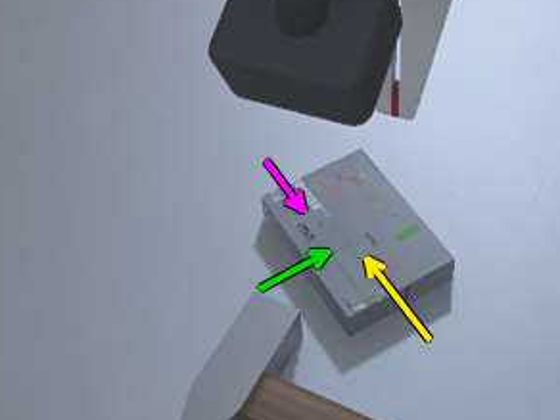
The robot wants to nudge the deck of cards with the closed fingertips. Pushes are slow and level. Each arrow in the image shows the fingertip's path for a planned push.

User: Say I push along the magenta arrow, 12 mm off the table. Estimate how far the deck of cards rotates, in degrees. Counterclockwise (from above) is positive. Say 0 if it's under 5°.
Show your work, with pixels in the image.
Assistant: The push goes from (267, 162) to (302, 209).
In the image, it goes mostly down.
The center of mass is at (355, 236).
The push's line passes left of the center of mass.
Pushing down, left of the center of mass, turns it counterclockwise.
Answer: 7
